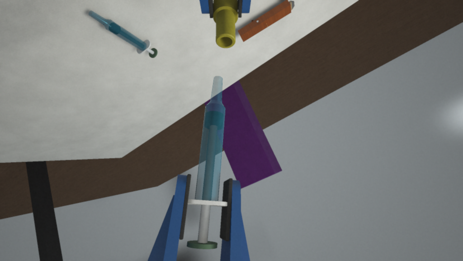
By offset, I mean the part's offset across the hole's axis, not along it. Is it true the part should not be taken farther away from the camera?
Yes
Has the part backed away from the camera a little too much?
Yes
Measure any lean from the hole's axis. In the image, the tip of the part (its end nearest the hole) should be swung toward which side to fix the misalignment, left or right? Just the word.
left
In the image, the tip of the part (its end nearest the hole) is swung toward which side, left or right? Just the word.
right
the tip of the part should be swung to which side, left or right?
left
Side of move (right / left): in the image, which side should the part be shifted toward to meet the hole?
Right
